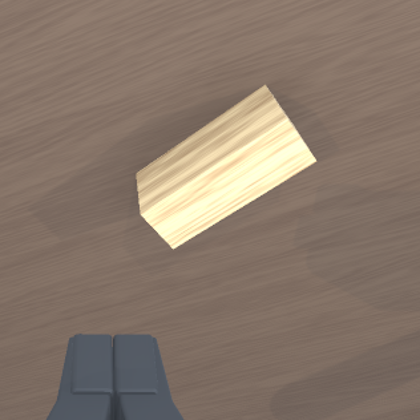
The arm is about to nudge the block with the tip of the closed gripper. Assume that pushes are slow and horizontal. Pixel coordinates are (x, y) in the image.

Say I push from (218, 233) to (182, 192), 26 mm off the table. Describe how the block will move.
It slides, and turns clockwise by about 35° (seen from above).
